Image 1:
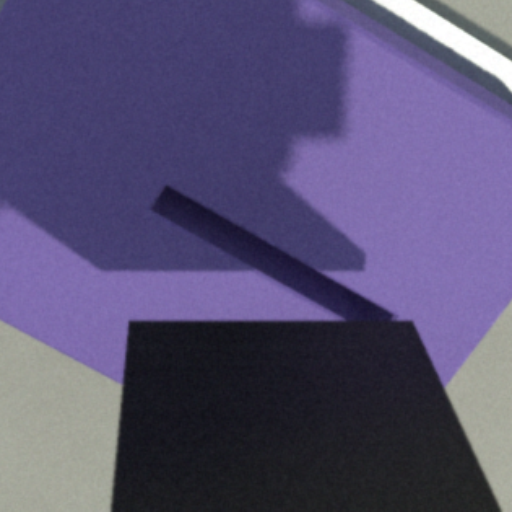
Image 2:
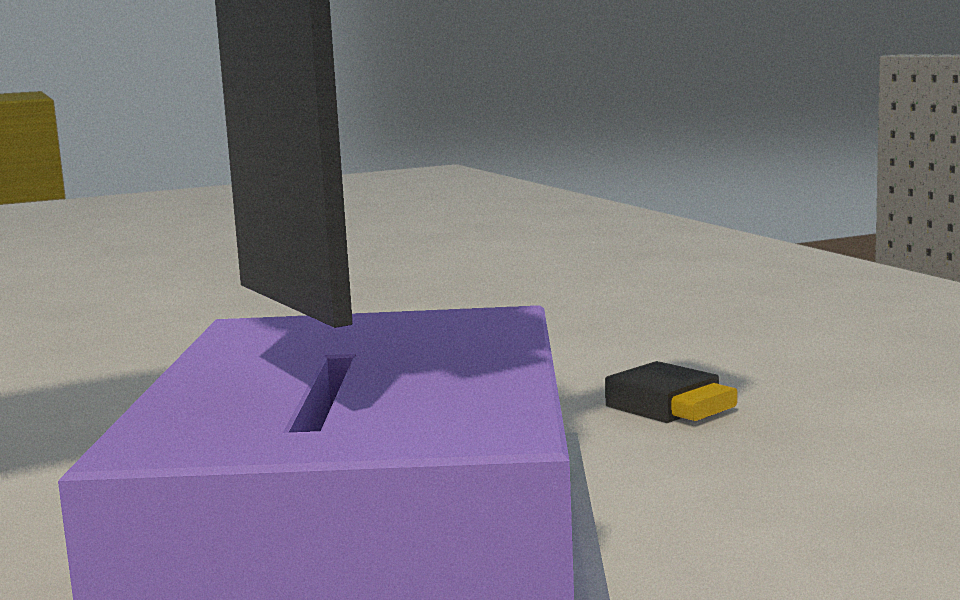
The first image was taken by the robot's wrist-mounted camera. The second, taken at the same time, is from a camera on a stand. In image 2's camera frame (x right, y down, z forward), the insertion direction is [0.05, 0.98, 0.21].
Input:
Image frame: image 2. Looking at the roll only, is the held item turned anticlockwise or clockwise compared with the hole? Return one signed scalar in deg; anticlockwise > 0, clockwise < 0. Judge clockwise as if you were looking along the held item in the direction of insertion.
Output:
31
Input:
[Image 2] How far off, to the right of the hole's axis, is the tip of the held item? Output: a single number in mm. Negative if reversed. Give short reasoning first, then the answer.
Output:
Leading end at (292, 303), hole at (323, 389)
Gap along the axis ≈ 18.7 mm
Pushed straight in, it lands at (299, 390)
Its miss has a component of 24.4 px to the left
Scale that way ≈ 4.8 px/mm
Offset = 24.4 / 4.8 = 5.1 mm
Answer: -5.1
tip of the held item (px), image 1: (270, 329)
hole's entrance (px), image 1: (274, 264)
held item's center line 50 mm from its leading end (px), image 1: (302, 503)
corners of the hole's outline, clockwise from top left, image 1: (166, 186), (395, 316), (378, 339), (150, 211)
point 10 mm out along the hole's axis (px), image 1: (279, 286)
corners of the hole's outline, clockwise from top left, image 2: (326, 355), (353, 354), (319, 430), (286, 431)
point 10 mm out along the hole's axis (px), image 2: (319, 343)
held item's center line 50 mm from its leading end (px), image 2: (271, 58)
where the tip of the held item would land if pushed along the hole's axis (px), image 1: (262, 284)
